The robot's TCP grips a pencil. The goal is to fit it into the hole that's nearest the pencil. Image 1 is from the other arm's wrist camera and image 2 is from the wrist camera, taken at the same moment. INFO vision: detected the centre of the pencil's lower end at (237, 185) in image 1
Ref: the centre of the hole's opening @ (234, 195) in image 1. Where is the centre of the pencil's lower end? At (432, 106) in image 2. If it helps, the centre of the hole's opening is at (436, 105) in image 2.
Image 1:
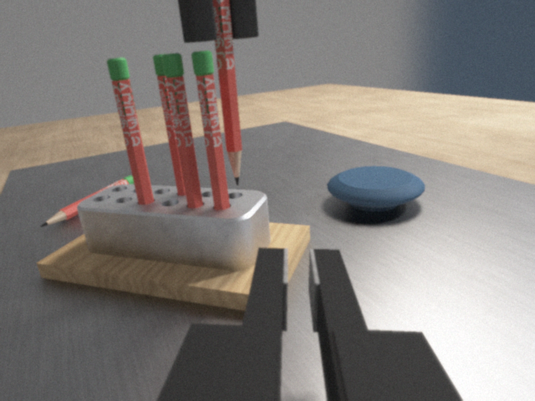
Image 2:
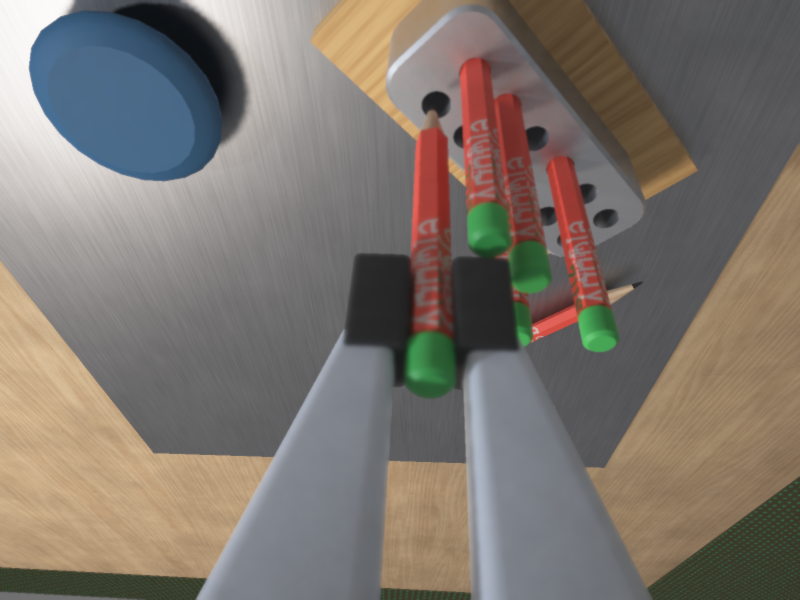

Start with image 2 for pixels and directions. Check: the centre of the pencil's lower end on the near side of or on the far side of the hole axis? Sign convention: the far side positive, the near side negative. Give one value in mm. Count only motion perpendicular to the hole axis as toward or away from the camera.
-3
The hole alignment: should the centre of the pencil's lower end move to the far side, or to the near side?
far side
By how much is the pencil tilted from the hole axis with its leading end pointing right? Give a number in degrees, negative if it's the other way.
0
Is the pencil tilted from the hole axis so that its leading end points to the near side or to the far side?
far side
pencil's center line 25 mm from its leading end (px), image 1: (232, 137)
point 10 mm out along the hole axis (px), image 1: (231, 177)
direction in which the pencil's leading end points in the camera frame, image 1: [0.06, 0.91, 0.41]
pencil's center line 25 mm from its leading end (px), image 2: (431, 153)
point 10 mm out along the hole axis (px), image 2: (436, 123)
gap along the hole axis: 6 mm
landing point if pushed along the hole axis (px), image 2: (432, 94)
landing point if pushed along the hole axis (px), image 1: (238, 196)
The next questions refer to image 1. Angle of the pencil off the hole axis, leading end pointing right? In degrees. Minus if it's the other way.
-1
